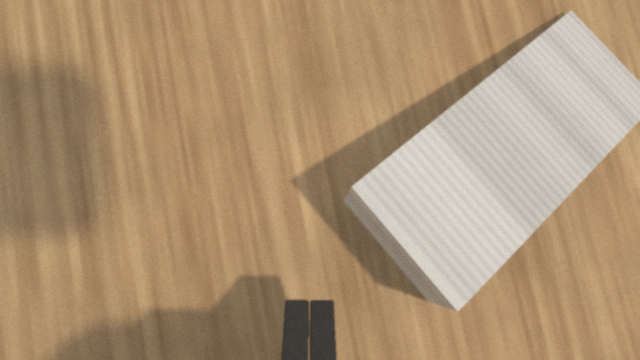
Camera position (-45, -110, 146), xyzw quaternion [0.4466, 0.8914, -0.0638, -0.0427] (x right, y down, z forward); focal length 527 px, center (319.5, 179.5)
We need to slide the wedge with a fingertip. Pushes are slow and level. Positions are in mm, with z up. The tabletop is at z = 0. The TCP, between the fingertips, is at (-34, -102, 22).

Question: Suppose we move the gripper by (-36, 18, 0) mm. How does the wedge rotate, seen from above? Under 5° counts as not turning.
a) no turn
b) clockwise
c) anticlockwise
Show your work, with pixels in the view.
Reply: The push goes from (309, 321) to (459, 243).
In the view, it goes mostly right.
The center of mass is at (481, 172). Projected to the push's height, it's at (496, 164).
The push's line passes below the center of mass.
Pushing right, below the center of mass, turns it counterclockwise.
Answer: c
